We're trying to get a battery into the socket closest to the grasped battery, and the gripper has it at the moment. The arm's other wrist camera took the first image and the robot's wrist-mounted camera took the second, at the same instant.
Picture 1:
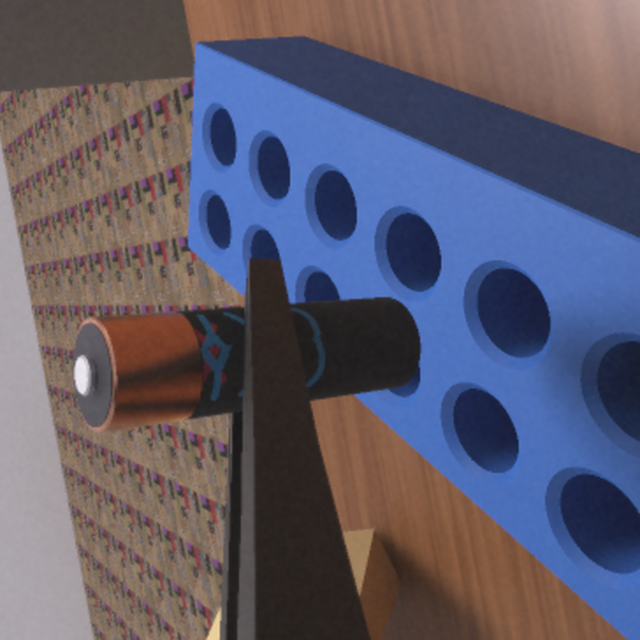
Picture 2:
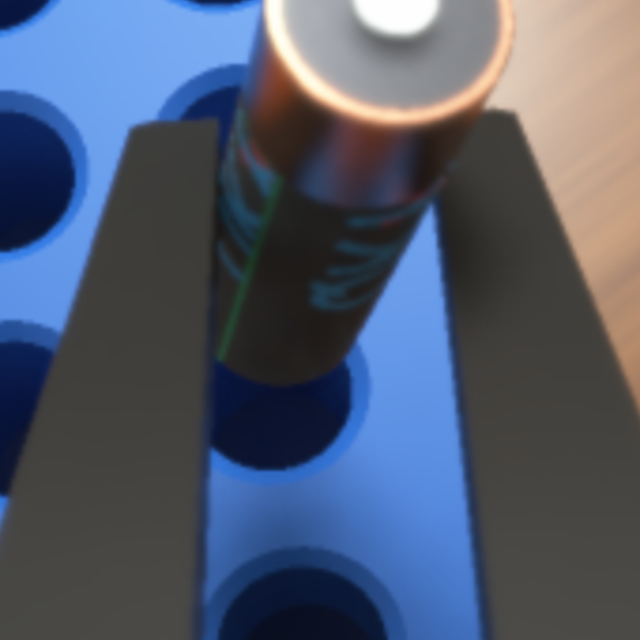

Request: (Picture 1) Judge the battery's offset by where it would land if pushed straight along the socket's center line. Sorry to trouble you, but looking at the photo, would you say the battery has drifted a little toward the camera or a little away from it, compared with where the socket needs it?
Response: toward

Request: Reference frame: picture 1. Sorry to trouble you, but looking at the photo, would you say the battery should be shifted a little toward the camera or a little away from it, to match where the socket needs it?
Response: away

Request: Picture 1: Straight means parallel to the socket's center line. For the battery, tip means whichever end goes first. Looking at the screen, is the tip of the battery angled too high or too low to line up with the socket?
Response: Too low

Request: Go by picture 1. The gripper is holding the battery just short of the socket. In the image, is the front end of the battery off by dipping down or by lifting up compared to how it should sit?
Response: down

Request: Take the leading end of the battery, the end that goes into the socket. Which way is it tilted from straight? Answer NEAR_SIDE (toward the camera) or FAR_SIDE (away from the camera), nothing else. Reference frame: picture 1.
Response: FAR_SIDE

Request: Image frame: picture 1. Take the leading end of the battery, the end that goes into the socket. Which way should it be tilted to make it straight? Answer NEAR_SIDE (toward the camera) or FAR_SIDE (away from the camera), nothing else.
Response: NEAR_SIDE

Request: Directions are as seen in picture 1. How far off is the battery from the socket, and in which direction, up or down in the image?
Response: 1 mm up

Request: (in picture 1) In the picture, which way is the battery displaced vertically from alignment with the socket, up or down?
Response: Up

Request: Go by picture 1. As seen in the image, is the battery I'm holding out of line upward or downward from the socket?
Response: upward
